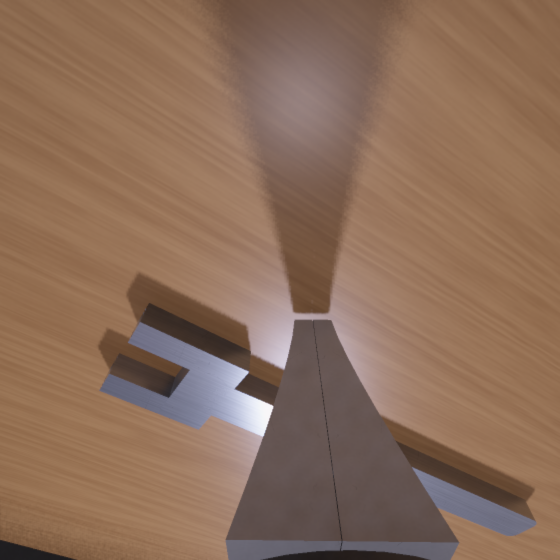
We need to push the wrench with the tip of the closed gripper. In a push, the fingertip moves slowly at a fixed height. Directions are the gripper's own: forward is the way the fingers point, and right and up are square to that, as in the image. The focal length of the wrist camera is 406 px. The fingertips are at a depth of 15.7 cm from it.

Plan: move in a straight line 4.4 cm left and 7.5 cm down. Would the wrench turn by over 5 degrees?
Yes
